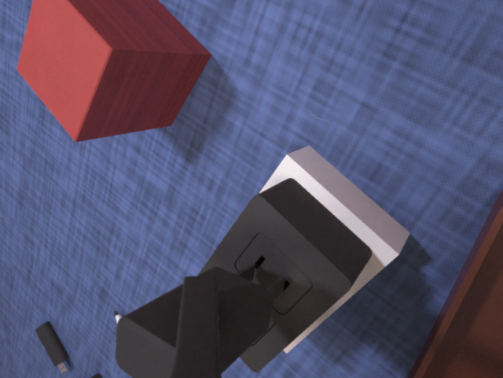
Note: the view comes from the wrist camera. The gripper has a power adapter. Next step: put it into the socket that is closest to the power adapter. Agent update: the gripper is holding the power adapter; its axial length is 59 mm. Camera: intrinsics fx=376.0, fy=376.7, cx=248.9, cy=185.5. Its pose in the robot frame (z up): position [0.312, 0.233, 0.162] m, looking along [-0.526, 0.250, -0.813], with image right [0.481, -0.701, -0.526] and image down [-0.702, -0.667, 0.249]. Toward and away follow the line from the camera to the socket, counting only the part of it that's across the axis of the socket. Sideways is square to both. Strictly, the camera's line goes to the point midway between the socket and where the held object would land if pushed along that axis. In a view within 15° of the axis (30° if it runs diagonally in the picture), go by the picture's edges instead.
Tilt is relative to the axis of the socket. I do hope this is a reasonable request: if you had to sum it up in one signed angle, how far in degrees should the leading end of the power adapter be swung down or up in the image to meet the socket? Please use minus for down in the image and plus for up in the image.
+4°
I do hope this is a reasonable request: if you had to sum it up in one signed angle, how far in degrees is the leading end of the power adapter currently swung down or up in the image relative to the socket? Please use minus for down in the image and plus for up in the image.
-4°
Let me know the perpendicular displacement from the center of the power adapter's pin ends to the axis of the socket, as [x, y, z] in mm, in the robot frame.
[0.2, -0.2, 0.0]
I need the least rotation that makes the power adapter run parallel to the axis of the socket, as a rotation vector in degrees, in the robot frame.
[4, -4, 0]
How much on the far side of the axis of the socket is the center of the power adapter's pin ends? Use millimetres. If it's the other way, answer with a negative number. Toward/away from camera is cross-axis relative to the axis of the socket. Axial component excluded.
0
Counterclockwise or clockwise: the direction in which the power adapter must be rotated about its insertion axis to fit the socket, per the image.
clockwise
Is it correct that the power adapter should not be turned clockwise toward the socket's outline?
No
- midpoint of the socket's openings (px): (271, 274)
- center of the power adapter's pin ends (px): (267, 277)
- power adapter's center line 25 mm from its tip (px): (228, 305)
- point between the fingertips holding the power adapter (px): (201, 318)
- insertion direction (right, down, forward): [0.53, -0.25, 0.81]
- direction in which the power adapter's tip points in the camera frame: [0.54, -0.16, 0.83]
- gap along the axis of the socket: 2 mm
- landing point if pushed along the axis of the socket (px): (270, 274)
